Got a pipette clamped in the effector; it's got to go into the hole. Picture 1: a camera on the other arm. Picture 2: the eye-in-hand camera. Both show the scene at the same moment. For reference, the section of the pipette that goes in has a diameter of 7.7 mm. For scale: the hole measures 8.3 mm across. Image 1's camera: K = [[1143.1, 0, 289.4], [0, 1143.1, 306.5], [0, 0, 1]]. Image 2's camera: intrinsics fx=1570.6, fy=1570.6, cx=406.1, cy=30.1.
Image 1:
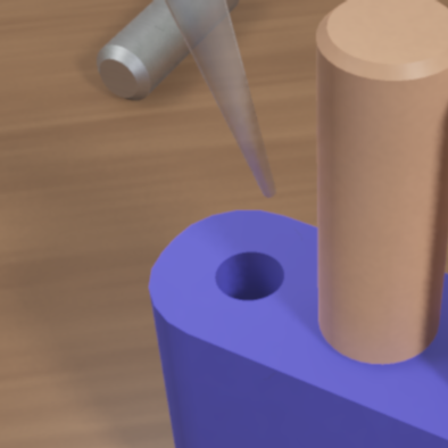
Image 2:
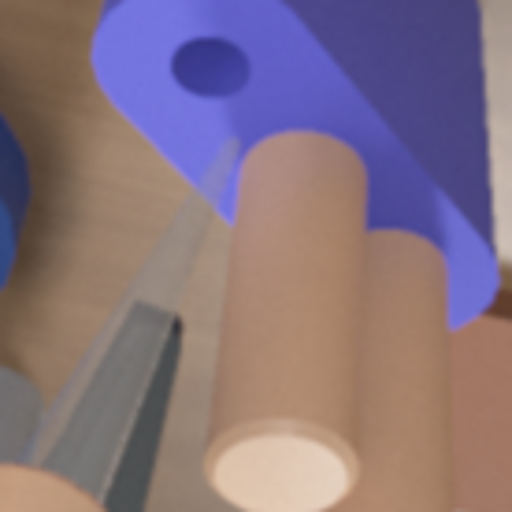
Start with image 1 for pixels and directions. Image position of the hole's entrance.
(249, 275)
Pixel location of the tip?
(269, 192)
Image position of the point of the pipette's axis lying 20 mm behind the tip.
(218, 59)
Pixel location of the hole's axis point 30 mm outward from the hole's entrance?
(234, 64)
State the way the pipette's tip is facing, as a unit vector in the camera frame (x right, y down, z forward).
[0.24, 0.58, 0.77]
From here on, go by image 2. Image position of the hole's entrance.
(210, 68)
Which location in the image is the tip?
(232, 142)
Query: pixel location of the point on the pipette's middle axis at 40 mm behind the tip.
(62, 476)
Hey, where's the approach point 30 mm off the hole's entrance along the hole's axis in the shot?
(176, 285)
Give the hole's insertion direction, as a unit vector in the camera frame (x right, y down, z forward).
[0.00, -0.61, 0.79]
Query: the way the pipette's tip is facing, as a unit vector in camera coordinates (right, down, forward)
[0.24, -0.59, 0.77]
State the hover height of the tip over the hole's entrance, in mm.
11.6 mm
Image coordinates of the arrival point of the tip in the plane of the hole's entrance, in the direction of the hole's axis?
(242, 67)
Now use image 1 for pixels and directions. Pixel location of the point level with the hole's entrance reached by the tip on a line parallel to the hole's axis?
(273, 265)
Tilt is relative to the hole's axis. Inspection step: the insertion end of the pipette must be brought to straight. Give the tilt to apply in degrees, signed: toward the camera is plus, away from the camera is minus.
5.7°
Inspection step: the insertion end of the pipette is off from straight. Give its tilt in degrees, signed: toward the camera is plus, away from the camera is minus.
-5.7°
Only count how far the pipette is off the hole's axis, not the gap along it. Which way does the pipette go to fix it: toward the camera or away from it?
Toward the camera, 1.5 mm.
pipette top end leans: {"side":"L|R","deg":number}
{"side":"L","deg":12.9}
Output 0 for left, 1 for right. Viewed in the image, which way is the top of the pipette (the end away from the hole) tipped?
0
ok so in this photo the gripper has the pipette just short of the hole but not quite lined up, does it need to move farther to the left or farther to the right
farther to the left
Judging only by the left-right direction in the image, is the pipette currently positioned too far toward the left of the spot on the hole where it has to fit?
No
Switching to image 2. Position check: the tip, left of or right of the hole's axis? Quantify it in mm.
Right, 3.2 mm
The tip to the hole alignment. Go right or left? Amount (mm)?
Left, 3.2 mm
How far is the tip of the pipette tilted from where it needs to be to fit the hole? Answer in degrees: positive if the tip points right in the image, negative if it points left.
+13.9°
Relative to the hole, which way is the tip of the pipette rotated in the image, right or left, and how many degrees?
Right, 13.9 degrees
